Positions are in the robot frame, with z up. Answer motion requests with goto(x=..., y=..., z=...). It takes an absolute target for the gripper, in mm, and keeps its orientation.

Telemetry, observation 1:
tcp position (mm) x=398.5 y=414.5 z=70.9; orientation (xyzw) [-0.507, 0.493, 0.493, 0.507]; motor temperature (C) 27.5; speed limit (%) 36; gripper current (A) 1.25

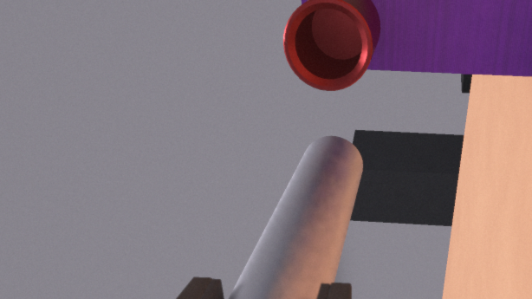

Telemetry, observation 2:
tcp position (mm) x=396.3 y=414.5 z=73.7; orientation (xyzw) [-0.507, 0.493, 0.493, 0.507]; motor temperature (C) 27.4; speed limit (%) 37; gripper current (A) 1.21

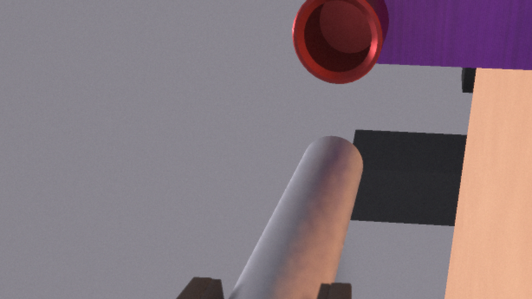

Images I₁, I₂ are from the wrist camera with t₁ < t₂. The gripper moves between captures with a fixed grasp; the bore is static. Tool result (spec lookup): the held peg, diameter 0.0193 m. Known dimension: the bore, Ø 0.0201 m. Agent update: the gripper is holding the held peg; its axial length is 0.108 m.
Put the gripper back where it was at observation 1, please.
goto(x=398.5, y=414.5, z=70.9)
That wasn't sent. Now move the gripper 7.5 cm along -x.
goto(x=321.3, y=414.5, z=73.7)
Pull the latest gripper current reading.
1.21 A
